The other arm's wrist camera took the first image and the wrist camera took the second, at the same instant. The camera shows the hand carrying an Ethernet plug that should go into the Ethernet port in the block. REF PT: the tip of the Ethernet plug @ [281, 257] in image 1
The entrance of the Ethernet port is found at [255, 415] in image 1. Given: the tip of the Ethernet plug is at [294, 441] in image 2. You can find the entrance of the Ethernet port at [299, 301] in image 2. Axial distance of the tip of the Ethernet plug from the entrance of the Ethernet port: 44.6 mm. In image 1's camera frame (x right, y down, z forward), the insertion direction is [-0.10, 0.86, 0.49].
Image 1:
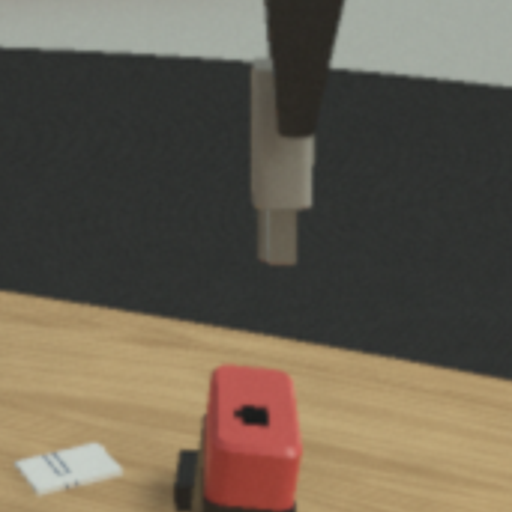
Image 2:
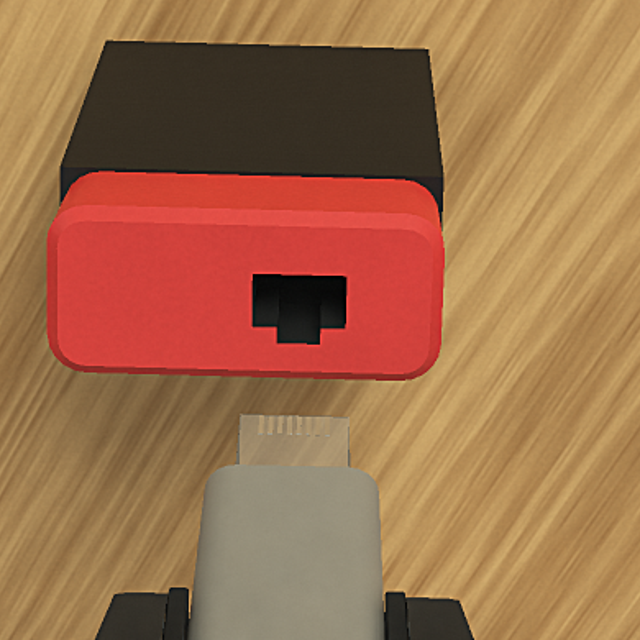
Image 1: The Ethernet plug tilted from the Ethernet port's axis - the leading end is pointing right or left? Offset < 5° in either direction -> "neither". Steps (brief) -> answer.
Leading end at [281, 257]
30 mm back along its center line: [281, 140]
If it were straight, that would be at [297, 141]
The difference has a component of 16.0 px left
At about 4.18 px/mm, that's 16.0 / 4.18 = 3.8 mm
Its tail end leans asin(3.8 / 30) = 7° that way, so its leading end points right
=> Right
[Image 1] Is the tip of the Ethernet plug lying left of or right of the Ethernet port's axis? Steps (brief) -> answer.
Leading end at [281, 257], Ethernet port at [255, 415]
Gap along the axis ≈ 44.6 mm
Pushed straight in, it lands at [258, 416]
Its miss has a component of 3.3 px right
Scale that way ≈ 3.82 px/mm
Offset = 3.3 / 3.82 = 0.9 mm
=> Right
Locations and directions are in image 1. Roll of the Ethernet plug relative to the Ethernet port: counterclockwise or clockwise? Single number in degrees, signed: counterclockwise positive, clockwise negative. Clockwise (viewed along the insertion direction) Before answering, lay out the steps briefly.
Across its leading end, its midline runs from [263, 257] to [299, 256]
Matched to the Ethernet port, that would run from [263, 257] to [299, 256]
So it's rolled about 0°
=> 0
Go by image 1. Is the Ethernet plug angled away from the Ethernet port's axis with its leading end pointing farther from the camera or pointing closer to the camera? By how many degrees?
Farther, 1°
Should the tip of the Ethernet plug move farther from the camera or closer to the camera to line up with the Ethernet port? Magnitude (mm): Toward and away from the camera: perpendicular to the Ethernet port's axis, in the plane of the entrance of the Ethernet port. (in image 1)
Farther, 0.4 mm
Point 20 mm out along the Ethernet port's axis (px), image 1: [265, 346]
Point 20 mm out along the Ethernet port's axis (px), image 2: [295, 360]
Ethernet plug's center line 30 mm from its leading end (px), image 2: [287, 618]
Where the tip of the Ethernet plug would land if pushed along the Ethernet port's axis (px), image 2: [302, 295]
